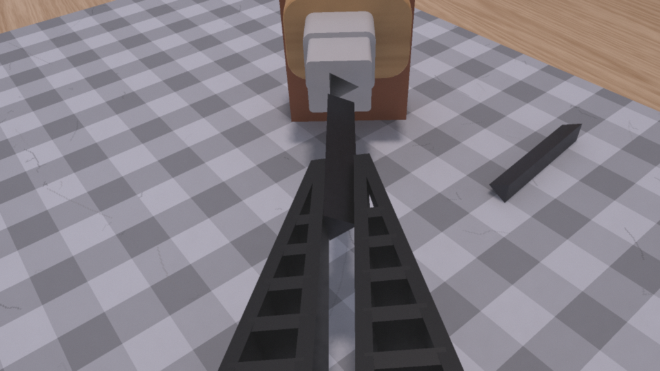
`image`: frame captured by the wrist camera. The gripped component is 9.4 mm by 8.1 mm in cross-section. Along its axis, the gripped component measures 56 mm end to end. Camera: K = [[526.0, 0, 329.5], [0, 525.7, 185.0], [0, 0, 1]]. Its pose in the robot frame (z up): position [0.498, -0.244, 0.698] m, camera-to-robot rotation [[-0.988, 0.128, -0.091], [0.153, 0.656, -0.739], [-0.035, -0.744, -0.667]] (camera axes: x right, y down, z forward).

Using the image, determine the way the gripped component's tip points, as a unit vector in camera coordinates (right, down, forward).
[0.02, -0.67, 0.74]
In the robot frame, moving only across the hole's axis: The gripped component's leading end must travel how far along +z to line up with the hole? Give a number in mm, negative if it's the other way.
+1.8
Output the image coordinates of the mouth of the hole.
[339, 87]
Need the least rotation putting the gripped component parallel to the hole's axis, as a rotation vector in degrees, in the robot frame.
[0, 0, 0]
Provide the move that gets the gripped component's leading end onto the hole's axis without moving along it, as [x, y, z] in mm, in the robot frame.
[-0.5, 0.1, 1.8]
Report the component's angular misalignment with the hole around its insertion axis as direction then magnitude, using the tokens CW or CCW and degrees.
CCW 7
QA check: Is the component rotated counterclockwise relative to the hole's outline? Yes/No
Yes
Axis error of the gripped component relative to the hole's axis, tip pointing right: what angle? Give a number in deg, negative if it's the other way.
0
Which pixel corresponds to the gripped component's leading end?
[338, 104]
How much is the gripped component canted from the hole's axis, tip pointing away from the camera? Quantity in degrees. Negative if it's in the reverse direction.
0
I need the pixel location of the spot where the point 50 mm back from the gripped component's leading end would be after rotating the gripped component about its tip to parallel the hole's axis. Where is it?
[337, 209]
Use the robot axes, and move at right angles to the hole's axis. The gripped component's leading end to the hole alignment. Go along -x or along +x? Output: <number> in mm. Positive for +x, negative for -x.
-0.5
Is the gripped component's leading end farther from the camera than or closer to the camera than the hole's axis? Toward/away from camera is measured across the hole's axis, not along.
Farther
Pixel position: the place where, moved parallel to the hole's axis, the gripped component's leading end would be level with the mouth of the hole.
[338, 91]
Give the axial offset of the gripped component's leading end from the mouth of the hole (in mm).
7.8 mm
